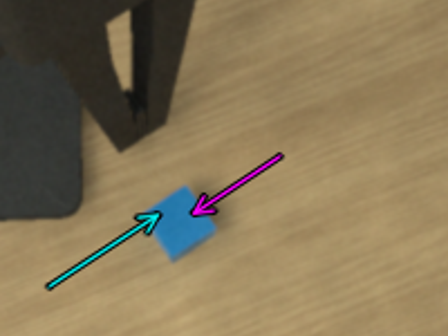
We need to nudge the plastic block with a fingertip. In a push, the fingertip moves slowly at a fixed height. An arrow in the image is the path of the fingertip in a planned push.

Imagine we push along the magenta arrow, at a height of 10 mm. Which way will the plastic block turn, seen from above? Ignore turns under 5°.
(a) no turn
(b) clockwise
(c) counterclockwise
a
